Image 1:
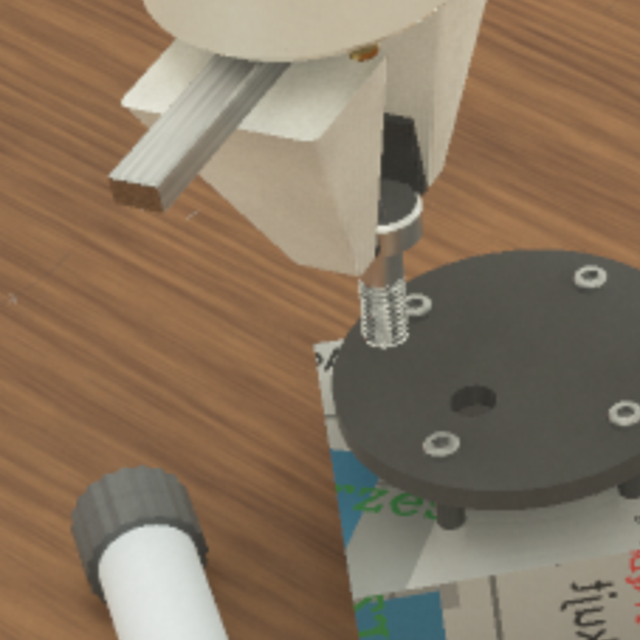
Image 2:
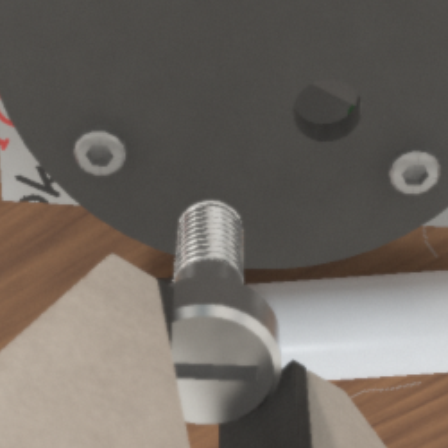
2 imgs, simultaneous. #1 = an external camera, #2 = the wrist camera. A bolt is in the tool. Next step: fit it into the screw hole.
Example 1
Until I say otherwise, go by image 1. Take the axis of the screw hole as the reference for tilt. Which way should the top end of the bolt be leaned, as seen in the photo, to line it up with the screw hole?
Left
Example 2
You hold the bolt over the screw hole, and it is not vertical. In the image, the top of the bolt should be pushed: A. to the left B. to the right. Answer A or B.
A
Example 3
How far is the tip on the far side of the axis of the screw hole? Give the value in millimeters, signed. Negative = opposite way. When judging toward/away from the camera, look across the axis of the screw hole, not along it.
+12.6
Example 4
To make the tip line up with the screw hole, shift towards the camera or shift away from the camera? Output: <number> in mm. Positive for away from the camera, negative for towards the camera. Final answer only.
-12.6
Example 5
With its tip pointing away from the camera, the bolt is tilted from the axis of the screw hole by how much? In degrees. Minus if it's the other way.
-1
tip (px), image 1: [385, 335]
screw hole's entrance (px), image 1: [473, 400]
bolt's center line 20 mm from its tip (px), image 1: [379, 243]
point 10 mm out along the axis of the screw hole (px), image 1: [467, 356]
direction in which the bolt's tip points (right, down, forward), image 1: [-0.01, 0.81, 0.59]
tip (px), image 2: [210, 227]
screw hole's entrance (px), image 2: [327, 111]
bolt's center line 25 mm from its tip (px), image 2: [206, 350]
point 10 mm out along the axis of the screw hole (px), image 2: [333, 153]
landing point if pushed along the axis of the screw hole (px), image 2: [211, 197]
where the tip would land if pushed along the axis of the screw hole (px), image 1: [390, 365]
